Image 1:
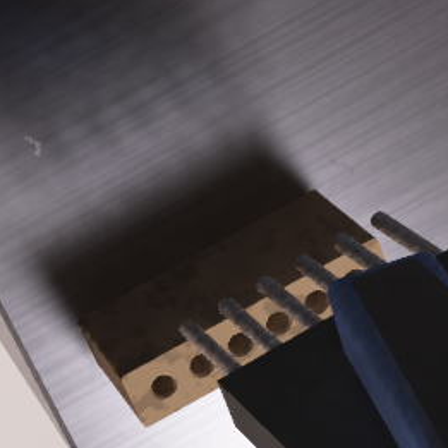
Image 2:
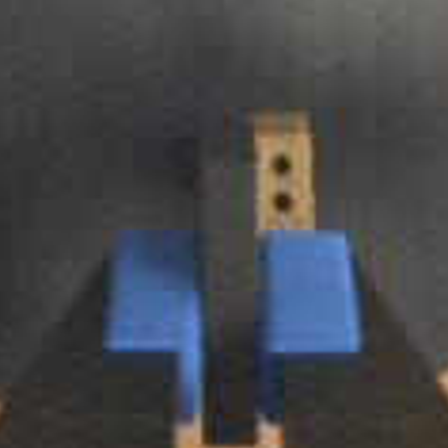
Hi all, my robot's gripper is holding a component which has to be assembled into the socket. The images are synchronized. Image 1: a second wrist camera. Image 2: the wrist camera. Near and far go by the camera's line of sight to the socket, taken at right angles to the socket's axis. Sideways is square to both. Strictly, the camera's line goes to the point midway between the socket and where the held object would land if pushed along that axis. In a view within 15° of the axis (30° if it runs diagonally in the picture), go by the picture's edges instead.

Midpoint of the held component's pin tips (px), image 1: [283, 272]
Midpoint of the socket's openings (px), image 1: [259, 333]
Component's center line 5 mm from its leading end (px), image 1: [320, 302]
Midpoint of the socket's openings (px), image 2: [284, 257]
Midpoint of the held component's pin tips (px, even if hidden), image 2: [230, 226]
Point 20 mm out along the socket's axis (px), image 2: [293, 332]
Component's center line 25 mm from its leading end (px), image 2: [229, 298]
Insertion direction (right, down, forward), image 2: [0.00, -0.19, 0.98]
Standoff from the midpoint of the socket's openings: 0.1 cm
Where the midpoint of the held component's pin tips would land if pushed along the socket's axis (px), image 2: [230, 224]
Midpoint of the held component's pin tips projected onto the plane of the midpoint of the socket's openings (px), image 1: [278, 268]
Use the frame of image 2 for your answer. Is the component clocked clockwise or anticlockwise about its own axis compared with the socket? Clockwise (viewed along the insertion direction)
Clockwise
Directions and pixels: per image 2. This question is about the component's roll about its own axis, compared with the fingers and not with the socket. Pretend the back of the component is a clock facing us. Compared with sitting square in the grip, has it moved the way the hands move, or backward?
It has moved backward, 2°.
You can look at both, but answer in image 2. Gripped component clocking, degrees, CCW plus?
+2°
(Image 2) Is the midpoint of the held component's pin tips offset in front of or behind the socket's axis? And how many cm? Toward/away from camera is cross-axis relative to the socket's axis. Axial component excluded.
In front, 0.4 cm
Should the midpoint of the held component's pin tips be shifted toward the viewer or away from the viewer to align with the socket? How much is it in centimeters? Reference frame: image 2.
Away, 0.4 cm
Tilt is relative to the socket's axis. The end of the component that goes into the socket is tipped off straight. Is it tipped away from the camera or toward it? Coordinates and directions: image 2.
away
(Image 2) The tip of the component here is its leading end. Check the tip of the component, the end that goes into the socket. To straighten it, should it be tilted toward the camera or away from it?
Toward the camera
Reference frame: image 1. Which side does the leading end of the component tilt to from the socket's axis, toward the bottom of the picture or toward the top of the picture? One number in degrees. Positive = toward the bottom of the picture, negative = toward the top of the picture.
4
